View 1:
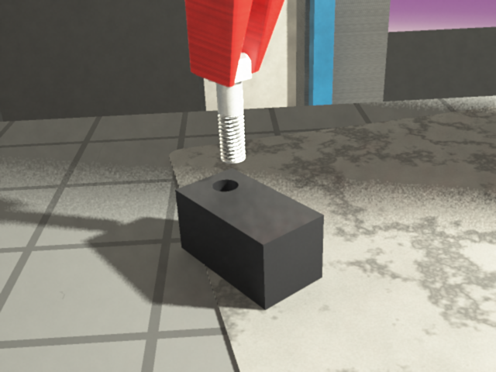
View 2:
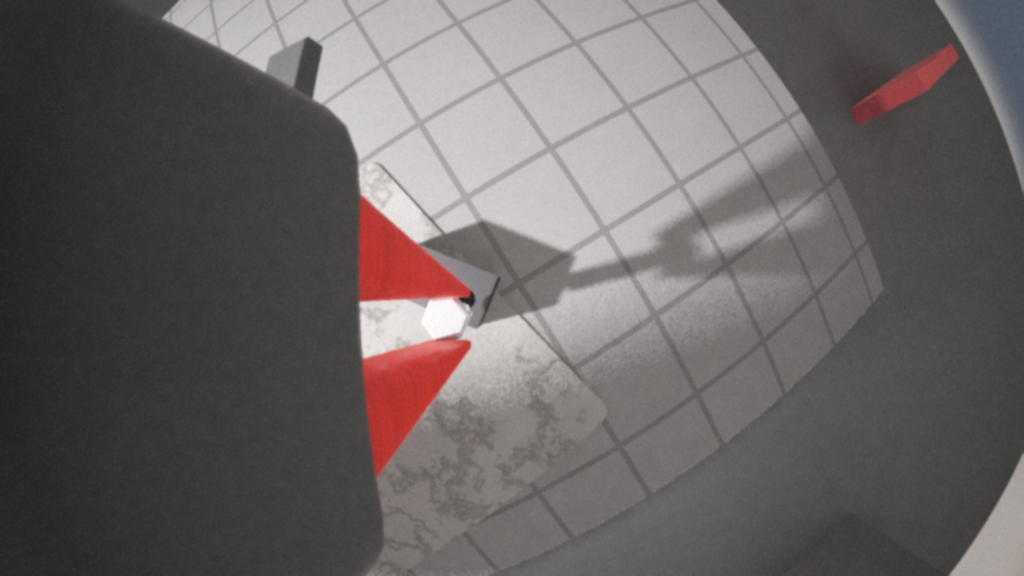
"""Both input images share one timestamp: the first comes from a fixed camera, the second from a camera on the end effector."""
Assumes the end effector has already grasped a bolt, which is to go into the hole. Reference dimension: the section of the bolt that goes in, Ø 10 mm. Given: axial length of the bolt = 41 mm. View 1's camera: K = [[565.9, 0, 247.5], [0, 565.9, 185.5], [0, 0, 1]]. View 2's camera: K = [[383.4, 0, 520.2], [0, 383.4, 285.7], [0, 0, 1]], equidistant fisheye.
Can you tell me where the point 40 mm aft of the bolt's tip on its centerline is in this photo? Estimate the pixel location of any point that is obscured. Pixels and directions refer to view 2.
x=444, y=319
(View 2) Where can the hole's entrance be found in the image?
x=465, y=299
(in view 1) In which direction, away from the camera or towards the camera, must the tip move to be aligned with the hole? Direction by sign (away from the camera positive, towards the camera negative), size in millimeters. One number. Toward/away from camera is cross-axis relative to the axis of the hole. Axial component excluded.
-5.3
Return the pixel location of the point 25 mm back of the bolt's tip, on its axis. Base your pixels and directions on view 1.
x=229, y=98
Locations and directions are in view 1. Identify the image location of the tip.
x=233, y=158
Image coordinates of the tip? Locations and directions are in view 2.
x=461, y=313
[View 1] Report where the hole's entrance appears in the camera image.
x=225, y=185
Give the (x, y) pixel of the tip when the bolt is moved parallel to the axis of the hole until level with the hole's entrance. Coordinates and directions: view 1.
x=234, y=178
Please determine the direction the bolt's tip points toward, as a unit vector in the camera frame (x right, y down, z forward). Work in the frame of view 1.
[0.04, 0.89, 0.46]
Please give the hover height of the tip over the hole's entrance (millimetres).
9.0 mm
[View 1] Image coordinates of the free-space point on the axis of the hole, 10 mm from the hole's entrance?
x=223, y=162
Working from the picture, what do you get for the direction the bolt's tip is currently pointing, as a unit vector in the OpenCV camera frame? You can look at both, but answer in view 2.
[0.00, 0.01, 1.00]
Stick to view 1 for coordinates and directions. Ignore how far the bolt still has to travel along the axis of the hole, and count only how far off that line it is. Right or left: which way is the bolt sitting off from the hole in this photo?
right
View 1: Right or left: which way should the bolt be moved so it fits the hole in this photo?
left
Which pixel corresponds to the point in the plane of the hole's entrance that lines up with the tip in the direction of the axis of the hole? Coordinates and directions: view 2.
x=464, y=312
